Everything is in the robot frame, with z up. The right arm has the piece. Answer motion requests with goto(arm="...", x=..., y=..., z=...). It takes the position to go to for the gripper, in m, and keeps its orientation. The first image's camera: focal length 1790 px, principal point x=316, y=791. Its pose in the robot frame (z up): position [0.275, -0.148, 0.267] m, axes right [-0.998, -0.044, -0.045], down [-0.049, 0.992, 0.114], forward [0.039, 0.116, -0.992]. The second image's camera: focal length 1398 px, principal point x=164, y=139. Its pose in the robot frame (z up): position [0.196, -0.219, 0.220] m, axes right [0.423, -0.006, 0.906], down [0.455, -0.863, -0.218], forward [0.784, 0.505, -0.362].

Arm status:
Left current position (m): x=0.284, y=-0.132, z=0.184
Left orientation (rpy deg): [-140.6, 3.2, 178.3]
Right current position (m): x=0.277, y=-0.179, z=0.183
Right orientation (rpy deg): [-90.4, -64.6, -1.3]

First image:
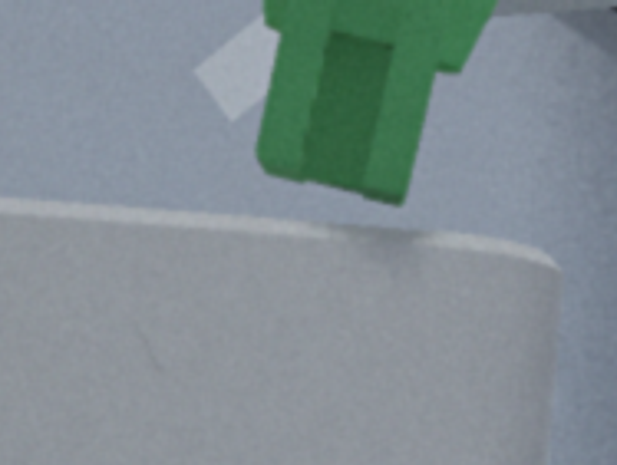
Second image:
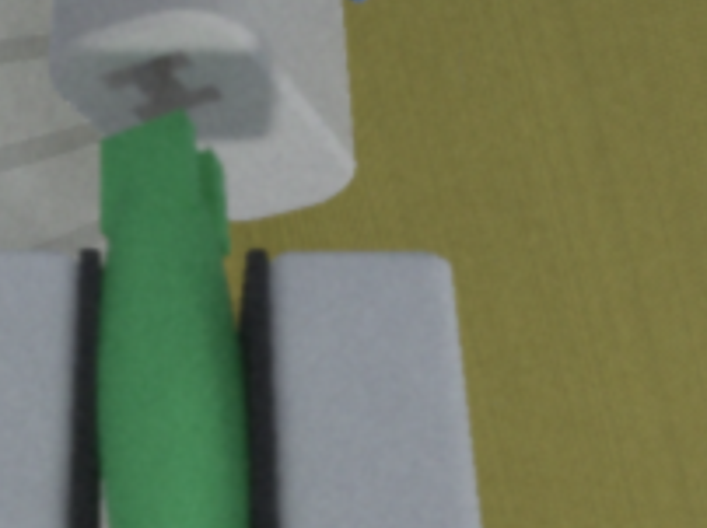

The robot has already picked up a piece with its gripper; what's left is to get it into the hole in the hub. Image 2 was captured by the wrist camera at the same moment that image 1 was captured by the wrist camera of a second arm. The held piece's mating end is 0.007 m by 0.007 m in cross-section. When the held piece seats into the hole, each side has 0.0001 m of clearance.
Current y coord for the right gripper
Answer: -0.179 m
